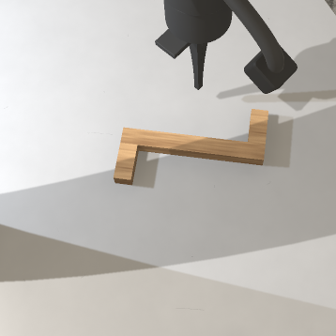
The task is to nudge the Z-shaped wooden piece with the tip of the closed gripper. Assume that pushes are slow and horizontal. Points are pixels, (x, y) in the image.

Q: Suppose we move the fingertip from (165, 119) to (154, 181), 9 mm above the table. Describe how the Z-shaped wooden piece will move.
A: It slides, and turns counterclockwise by about 35° (seen from above).

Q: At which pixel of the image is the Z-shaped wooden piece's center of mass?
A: (192, 146)

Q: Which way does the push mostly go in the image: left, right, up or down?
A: down
